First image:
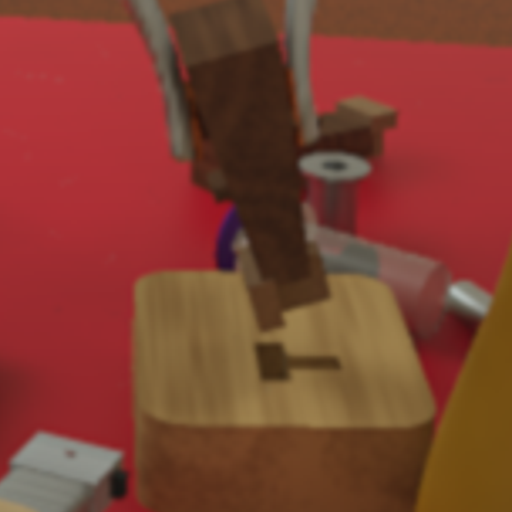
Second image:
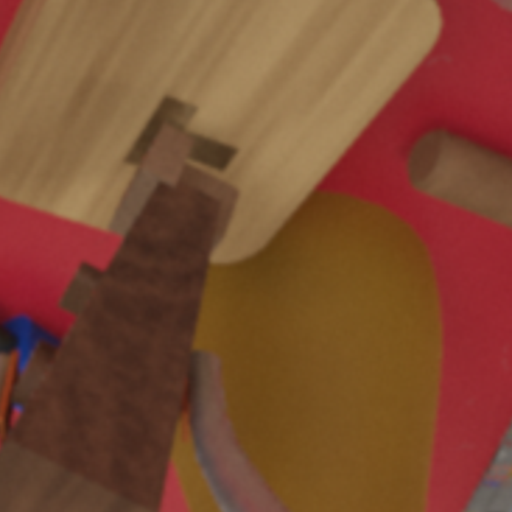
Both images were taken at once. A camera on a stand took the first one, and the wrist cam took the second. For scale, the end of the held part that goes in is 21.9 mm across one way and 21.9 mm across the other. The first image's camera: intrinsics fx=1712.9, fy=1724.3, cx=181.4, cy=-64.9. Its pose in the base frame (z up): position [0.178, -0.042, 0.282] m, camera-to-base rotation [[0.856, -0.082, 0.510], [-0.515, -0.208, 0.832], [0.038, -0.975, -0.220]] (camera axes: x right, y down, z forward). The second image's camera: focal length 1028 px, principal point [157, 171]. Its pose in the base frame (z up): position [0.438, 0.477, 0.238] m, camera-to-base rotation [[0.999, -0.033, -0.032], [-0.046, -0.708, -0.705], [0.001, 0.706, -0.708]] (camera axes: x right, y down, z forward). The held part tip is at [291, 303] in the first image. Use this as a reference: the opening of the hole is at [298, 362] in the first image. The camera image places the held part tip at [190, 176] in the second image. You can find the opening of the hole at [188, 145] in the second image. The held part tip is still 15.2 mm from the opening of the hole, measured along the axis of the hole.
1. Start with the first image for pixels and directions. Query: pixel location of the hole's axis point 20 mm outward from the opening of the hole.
[302, 294]
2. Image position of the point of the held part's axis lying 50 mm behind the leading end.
[251, 144]
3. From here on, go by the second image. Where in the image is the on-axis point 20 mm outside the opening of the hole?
[190, 208]
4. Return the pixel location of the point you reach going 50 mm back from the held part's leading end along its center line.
[116, 354]
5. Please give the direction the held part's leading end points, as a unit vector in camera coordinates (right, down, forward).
[0.29, -0.65, 0.70]
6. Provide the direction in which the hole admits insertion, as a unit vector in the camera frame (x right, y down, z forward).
[0.00, -0.71, 0.71]
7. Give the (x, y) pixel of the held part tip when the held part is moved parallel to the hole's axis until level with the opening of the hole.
[188, 128]
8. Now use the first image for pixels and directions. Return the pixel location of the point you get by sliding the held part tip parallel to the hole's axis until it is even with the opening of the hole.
[289, 354]
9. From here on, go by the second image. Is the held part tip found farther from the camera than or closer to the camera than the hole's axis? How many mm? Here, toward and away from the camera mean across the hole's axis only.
Closer, 5.1 mm
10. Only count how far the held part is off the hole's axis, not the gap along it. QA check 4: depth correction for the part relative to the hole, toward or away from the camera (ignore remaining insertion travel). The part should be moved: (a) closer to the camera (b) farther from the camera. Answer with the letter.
b
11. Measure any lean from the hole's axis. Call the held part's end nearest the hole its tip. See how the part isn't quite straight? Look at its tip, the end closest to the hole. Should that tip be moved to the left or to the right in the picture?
Left
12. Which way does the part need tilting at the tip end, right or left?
Left
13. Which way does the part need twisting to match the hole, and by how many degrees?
Clockwise, 4°
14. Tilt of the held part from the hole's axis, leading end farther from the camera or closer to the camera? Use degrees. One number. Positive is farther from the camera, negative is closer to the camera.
2
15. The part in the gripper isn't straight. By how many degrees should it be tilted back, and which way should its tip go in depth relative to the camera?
2°, tip toward the camera
